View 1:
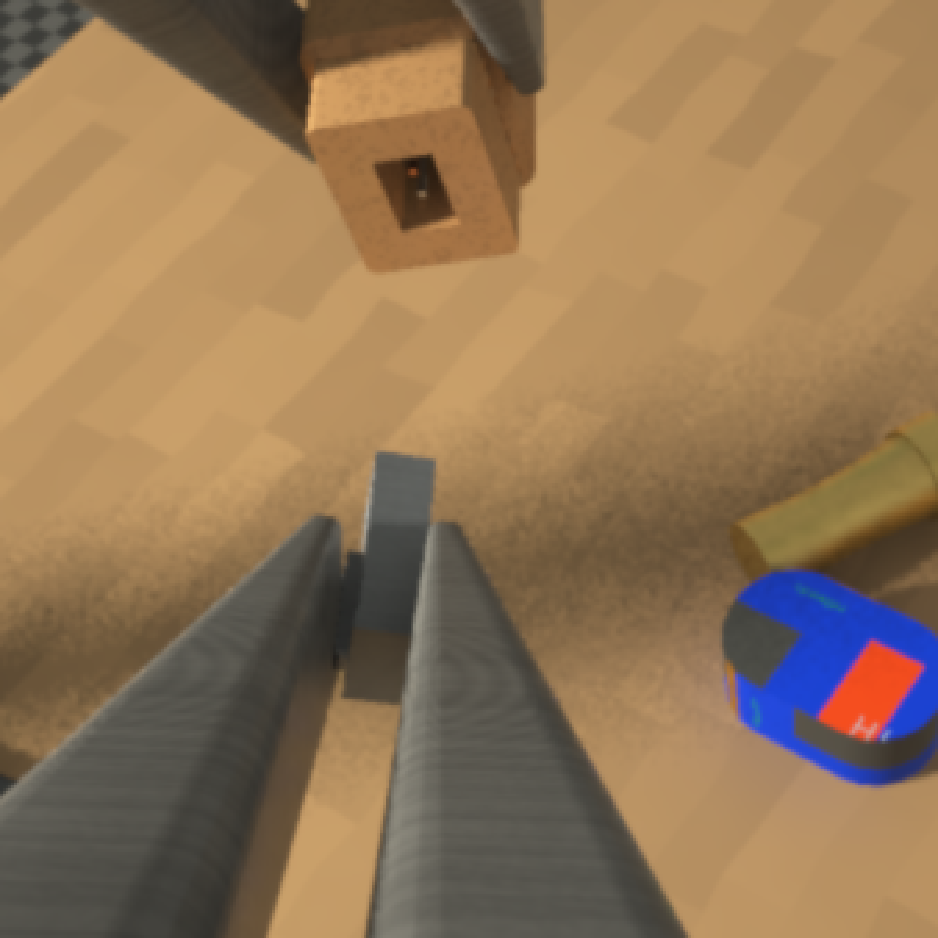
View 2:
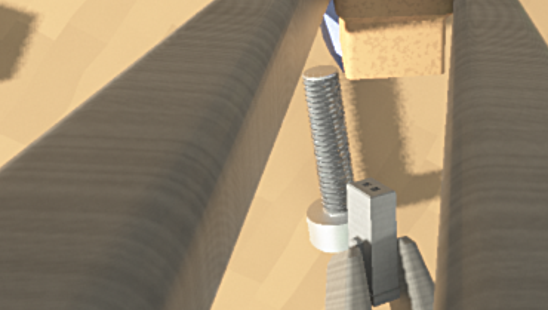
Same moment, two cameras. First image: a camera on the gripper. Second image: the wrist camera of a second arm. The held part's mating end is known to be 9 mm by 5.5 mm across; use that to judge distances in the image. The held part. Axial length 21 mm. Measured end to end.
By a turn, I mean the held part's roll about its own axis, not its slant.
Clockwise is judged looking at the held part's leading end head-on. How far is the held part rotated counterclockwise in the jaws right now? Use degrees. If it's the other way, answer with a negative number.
8
